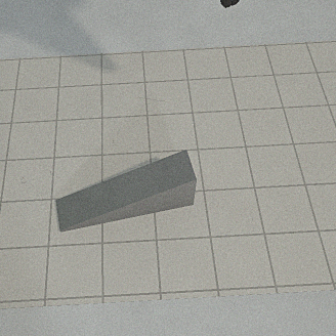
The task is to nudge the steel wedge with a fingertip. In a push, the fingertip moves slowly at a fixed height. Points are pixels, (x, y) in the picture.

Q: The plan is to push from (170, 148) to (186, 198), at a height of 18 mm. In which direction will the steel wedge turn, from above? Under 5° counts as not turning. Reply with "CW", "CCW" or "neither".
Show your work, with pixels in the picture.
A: In the picture, it goes mostly down.
The center of mass is at (142, 191).
The push's line passes right of the center of mass.
Pushing down, right of the center of mass, turns it clockwise.
Answer: CW
